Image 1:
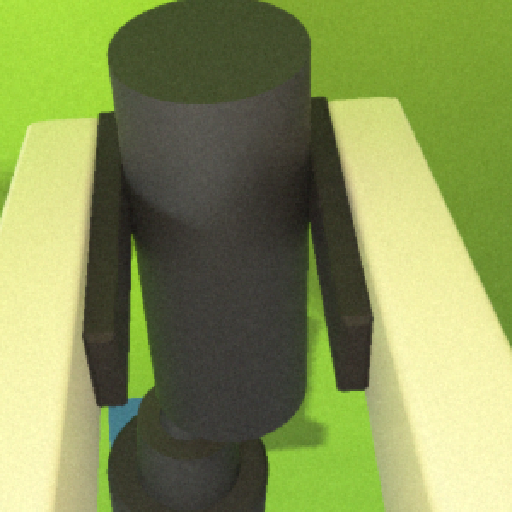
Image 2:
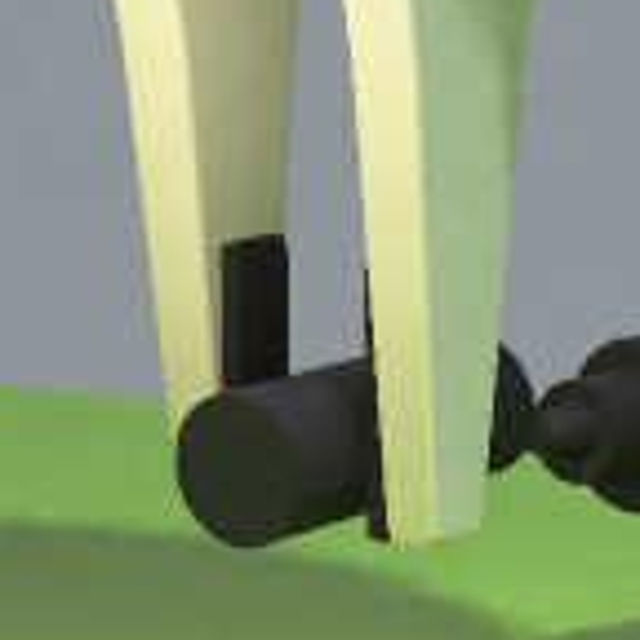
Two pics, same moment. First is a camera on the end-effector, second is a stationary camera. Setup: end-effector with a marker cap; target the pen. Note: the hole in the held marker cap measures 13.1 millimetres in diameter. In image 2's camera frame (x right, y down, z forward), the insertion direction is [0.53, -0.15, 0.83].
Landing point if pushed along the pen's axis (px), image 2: (502, 399)
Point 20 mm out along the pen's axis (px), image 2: (407, 449)
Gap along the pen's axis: 4.2 mm
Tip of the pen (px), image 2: (533, 436)

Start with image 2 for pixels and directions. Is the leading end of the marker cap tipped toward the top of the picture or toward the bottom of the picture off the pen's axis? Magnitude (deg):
Up, 7°

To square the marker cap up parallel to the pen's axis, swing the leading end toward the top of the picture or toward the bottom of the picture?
Down
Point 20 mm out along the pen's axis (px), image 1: (185, 256)

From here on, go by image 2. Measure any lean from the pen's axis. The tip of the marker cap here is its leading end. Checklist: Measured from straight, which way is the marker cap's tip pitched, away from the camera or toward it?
The tip is pitched 2° away from the camera.

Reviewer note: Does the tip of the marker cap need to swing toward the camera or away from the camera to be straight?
The tip needs to swing 2° toward the camera.
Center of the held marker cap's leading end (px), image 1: (231, 382)
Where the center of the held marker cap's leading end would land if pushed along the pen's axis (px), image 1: (230, 405)

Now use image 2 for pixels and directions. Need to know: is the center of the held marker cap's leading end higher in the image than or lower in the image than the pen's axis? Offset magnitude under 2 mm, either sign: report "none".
Higher

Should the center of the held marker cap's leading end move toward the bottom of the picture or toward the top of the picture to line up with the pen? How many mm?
Down, 4.2 mm
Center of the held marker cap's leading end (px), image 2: (476, 402)
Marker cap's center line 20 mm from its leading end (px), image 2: (358, 436)
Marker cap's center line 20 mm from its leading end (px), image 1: (221, 235)

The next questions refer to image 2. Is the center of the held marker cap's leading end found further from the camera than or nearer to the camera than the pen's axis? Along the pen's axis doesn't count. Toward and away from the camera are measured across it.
Further
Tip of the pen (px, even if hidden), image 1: (186, 381)
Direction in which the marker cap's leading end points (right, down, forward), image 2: [0.48, -0.26, 0.84]
